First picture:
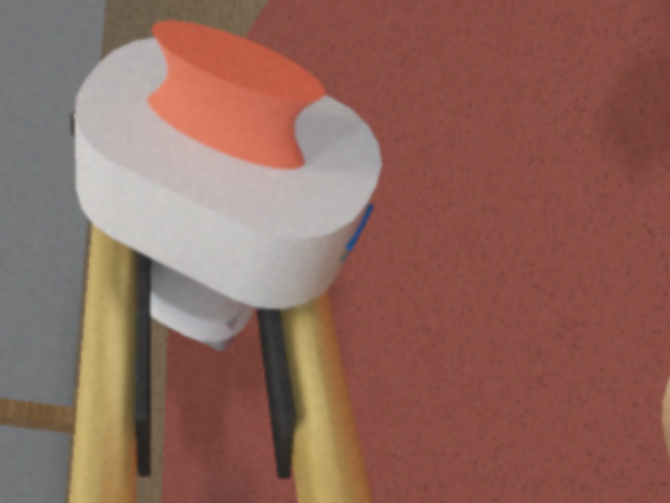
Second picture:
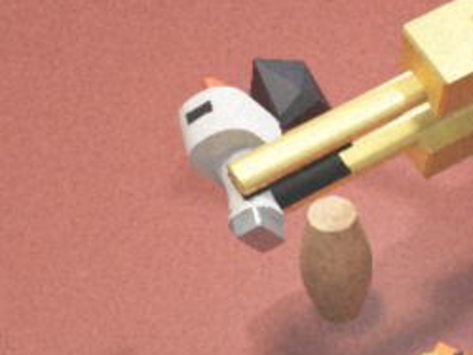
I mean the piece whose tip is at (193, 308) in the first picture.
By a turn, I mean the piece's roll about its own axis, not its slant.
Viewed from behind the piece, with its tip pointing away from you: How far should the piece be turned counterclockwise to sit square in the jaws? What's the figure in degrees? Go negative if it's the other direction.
+29
